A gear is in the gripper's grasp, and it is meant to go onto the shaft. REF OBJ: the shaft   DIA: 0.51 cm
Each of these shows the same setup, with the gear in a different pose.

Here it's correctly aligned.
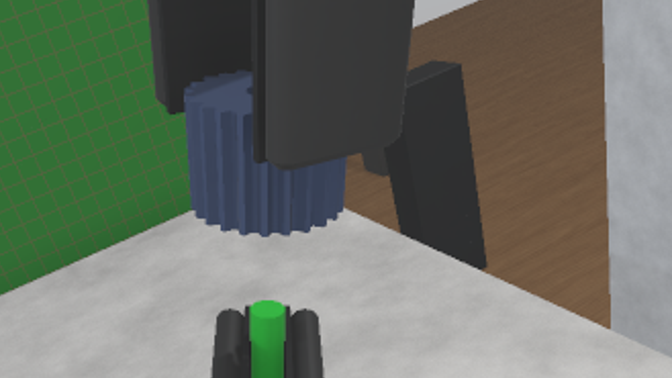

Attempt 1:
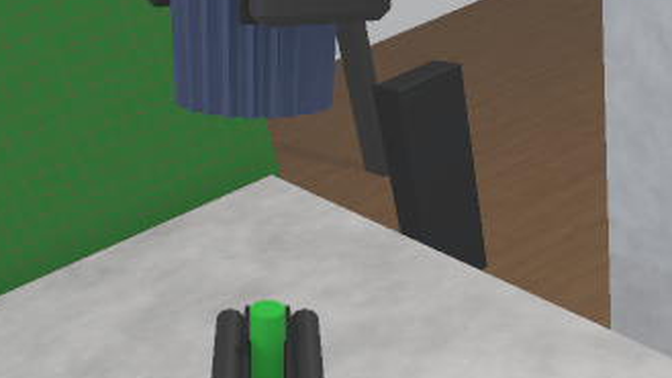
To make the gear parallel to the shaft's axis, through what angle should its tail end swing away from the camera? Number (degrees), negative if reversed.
-4.9

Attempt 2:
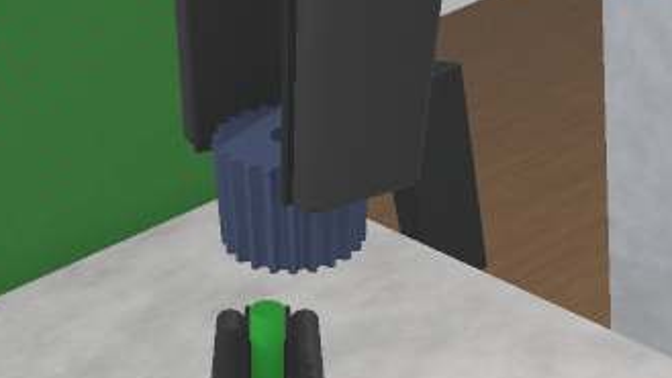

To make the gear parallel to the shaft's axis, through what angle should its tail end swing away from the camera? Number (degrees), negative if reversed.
5.9
